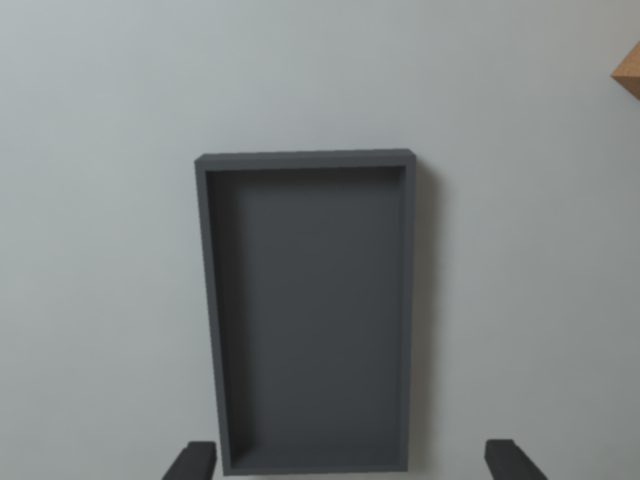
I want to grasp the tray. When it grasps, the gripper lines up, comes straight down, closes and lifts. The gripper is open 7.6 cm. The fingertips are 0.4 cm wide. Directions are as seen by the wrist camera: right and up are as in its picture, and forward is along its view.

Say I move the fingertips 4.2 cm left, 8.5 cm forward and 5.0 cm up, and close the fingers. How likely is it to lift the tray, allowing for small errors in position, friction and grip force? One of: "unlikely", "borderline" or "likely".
likely

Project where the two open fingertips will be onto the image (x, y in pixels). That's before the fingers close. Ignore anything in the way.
(158, 262) and (331, 261)
